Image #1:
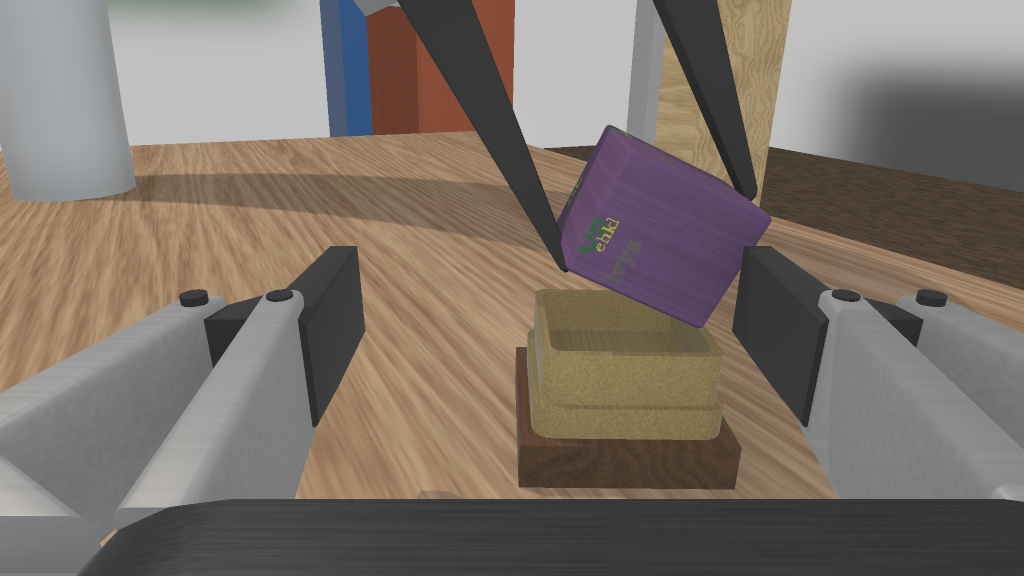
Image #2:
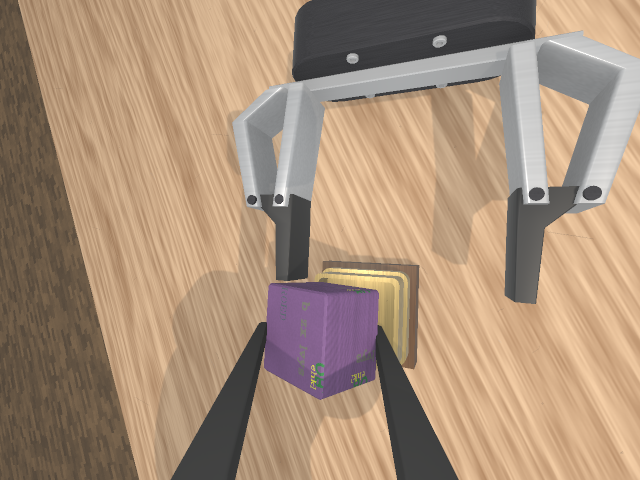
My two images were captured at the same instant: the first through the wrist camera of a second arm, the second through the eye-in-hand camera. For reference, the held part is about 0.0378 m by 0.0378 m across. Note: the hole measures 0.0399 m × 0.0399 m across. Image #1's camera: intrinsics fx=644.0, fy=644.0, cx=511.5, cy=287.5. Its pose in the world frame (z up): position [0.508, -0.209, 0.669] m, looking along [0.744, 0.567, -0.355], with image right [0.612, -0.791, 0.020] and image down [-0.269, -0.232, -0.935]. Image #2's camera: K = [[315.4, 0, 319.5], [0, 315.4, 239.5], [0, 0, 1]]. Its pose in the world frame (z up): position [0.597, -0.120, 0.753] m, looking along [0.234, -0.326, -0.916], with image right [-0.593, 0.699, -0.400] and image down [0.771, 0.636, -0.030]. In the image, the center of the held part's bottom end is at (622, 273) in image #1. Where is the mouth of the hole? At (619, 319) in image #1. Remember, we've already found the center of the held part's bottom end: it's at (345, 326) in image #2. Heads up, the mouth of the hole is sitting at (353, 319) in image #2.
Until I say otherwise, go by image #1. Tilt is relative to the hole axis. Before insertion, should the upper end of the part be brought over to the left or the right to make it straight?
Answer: left
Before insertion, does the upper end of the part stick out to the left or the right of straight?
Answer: right
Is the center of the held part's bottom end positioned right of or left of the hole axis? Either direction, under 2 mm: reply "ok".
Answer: ok
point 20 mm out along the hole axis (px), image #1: (625, 248)
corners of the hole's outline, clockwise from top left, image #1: (542, 291), (674, 293), (714, 352), (551, 350)
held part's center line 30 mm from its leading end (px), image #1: (681, 171)
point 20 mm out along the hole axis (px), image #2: (339, 328)
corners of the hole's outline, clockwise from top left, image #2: (318, 277), (394, 283), (392, 367), (316, 353)
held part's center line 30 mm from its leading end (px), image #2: (293, 334)
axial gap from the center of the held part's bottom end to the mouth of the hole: 13.2 mm
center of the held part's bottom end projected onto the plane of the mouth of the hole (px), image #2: (353, 320)
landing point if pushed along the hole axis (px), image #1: (618, 318)
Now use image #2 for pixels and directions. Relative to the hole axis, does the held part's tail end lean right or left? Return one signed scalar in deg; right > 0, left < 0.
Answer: -24
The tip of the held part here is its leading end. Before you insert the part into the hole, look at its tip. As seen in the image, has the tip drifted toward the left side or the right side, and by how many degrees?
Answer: The right side, 24 degrees
